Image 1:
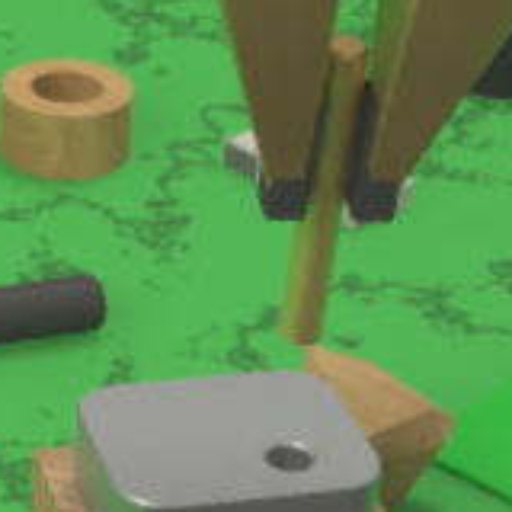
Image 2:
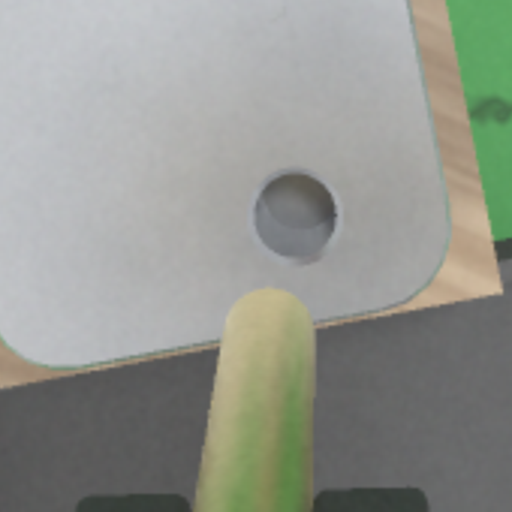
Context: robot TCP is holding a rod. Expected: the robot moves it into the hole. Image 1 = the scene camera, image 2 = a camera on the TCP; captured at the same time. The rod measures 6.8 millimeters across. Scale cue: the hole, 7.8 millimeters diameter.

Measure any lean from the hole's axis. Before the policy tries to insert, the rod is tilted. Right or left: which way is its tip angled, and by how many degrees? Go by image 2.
Left, 2 degrees

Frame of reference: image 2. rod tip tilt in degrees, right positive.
-2

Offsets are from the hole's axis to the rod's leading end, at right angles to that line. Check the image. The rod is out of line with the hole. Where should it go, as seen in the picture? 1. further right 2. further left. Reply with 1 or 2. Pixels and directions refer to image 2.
1

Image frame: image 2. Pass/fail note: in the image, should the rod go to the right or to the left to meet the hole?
To the right

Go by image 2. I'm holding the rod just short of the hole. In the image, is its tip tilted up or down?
Up

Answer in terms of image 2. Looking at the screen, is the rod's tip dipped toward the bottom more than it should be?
No

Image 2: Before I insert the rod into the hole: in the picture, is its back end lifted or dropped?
Dropped

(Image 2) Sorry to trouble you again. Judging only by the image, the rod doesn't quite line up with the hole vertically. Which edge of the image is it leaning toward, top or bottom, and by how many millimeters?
Bottom, 3.4 mm

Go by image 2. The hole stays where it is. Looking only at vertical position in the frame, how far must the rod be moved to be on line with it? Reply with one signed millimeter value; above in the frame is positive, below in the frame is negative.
+3.4 mm
